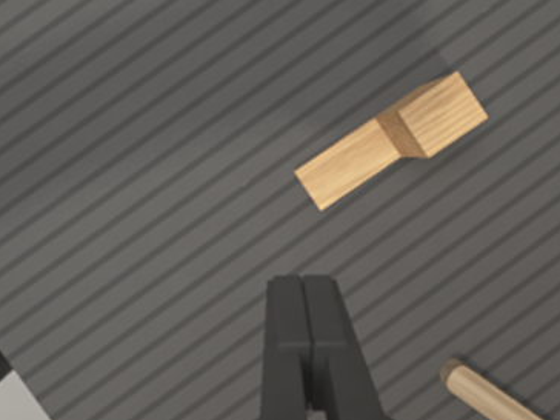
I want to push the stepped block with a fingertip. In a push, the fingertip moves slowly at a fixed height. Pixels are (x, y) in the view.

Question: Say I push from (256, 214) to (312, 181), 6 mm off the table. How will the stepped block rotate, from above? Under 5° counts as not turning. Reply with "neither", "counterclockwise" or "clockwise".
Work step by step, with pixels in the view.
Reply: In the view, it goes mostly right.
The center of mass is at (407, 128). Projected to the push's height, it's at (397, 129).
The push's line passes through the center of mass.
Pushing right, through the center of mass, slides it with almost no turn.
Answer: neither
